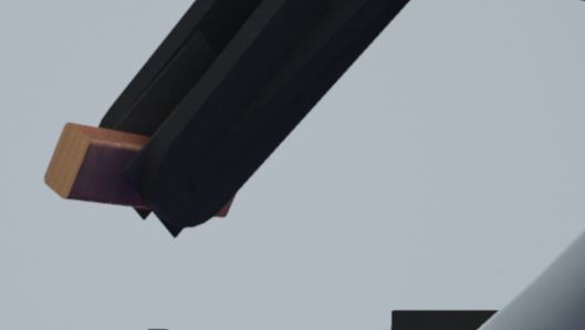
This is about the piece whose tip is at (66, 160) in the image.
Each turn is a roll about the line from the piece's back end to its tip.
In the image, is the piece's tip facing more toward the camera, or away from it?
toward
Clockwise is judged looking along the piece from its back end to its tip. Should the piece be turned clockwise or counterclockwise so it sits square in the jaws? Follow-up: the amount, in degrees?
clockwise, 7°
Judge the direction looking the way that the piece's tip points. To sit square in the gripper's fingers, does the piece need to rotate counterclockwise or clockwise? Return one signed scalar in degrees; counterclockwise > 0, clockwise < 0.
-7
